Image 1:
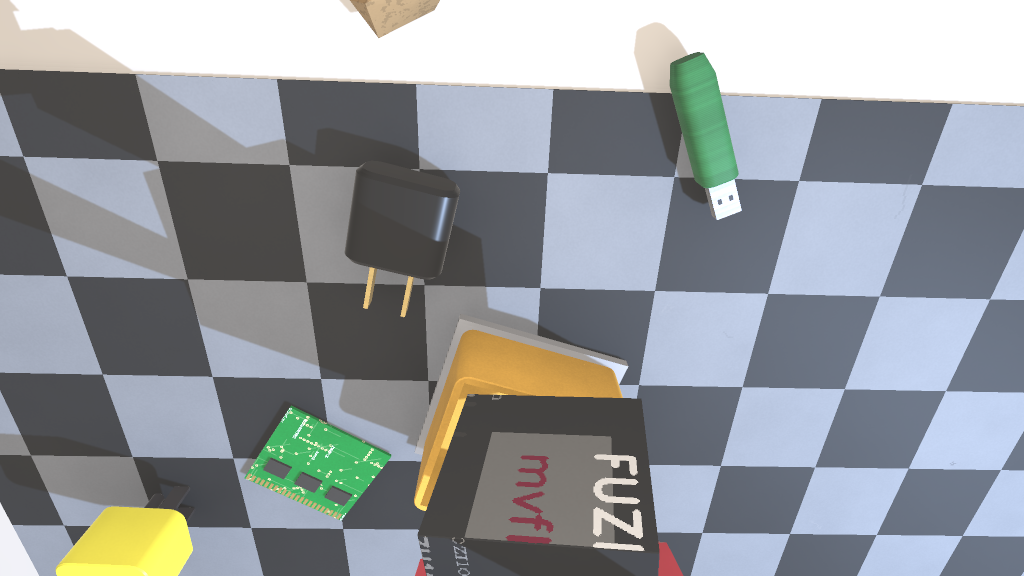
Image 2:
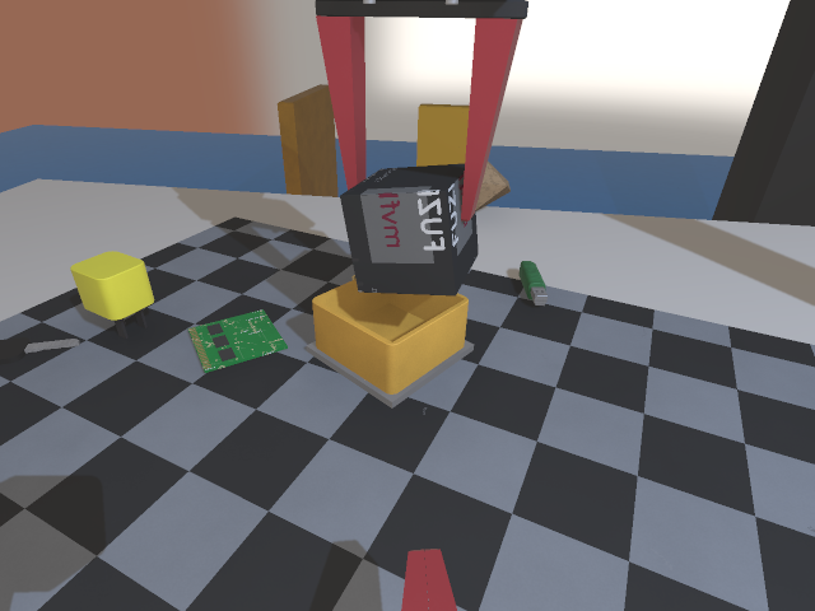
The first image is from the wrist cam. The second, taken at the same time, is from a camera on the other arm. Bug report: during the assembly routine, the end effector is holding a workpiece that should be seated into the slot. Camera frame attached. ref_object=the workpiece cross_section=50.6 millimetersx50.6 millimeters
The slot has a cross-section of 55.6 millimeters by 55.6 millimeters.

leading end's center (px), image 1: (556, 461)
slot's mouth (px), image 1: (519, 467)
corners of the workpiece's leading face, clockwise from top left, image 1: (467, 393), (641, 398), (637, 524), (484, 514)
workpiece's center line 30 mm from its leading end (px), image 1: (547, 545)
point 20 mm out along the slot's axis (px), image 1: (520, 515)
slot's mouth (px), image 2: (390, 299)
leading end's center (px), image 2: (421, 272)
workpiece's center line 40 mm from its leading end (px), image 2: (411, 198)
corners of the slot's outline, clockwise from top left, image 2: (315, 299), (389, 266), (465, 298), (392, 342)
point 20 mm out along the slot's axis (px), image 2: (390, 265)
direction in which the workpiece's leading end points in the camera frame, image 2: [0.14, 0.88, 0.45]
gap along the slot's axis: 11.9 mm
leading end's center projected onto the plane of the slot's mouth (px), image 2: (420, 292)
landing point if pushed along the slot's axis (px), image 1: (552, 435)

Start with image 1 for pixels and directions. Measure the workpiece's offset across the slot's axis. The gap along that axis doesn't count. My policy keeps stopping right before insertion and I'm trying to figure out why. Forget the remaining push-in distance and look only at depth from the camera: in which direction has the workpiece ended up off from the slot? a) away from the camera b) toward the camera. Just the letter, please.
b

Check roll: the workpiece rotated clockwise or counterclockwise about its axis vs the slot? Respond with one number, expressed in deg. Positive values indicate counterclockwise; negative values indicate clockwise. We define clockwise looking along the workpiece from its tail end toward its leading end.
23.2

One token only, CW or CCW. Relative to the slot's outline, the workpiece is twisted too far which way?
CCW

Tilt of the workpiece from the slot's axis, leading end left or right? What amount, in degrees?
right, 9.2 deg

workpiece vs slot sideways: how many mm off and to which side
12.2 mm, right

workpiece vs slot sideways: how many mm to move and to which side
12.2 mm, left
